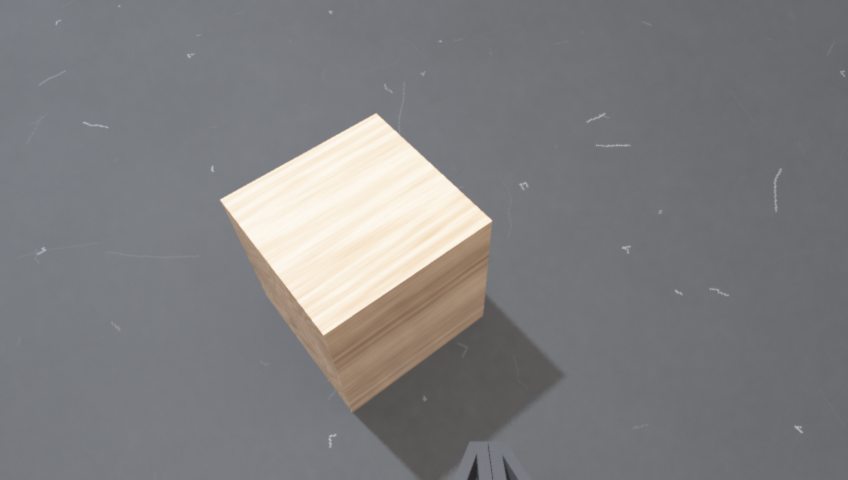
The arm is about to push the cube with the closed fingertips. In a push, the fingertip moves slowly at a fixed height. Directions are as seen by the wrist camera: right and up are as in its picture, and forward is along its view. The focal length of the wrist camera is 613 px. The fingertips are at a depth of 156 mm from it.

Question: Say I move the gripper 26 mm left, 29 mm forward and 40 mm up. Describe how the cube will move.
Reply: It slides along with almost no turn.

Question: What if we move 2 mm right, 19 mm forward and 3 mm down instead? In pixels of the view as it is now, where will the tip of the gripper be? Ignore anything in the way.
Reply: (486, 440)

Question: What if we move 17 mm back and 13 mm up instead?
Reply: (495, 420)
